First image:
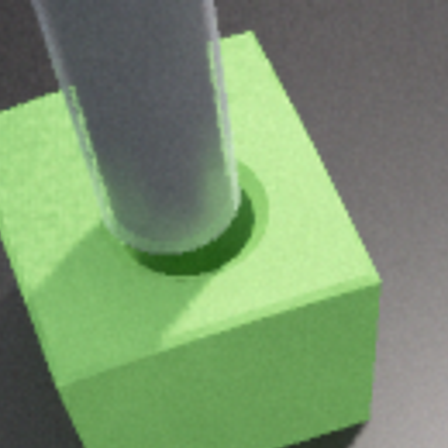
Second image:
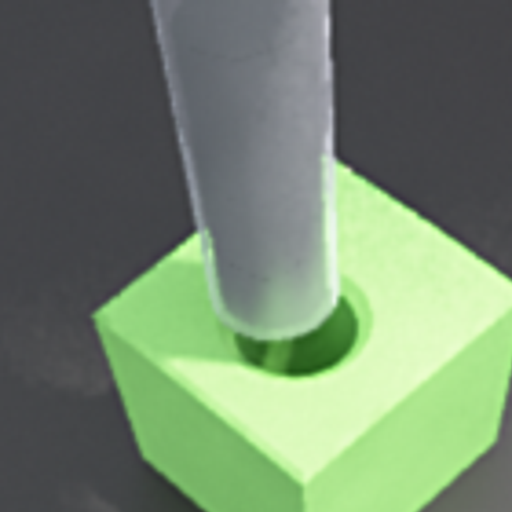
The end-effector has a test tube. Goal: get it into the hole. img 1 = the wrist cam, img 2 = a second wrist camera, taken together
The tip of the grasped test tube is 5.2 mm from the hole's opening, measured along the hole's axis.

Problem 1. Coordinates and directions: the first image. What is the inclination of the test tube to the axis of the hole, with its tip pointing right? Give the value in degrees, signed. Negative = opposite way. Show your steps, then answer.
Tip at x=170, y=201
30 mm back along its center line: x=131, y=29
If it were straight, that would be at x=131, y=29
The difference has a component of 0.0 px right
At about 11.23 px/mm, that's 0.0 / 11.23 = 0.0 mm
Its upper end leans asin(0.0 / 30) = 0° that way
So: 0
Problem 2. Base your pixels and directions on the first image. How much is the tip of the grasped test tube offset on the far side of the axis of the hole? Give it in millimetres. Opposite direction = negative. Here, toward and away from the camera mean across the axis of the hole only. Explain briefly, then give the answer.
The first image: tip at x=170, y=201, hole at x=183, y=211
The second image: tip at x=274, y=295, hole at x=295, y=319
Let g be the gap along the axis, d the offset away from the first image's camera, and s the offset to the right in the first image
s ≈ -1.3 mm
In the first image it looks 1.4 mm out along the axis: 0.56 g + 0.83 d + 0.01 s = 1.4
In the second image it looks -2.2 mm across the axis (right is positive): 0.85 d + 0.52 s = -2.2
Solving: g = 5.2 mm, d = -1.8 mm
So: -1.8
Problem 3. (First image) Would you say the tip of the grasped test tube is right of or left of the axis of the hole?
Left
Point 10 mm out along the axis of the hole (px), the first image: x=174, y=163
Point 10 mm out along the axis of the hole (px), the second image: x=291, y=270
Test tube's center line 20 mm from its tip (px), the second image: x=262, y=186
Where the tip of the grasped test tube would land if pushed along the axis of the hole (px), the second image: x=277, y=320
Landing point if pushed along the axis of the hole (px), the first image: x=175, y=226
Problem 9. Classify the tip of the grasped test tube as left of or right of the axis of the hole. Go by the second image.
Left
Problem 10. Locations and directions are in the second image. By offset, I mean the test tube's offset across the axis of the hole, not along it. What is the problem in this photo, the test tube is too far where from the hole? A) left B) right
A
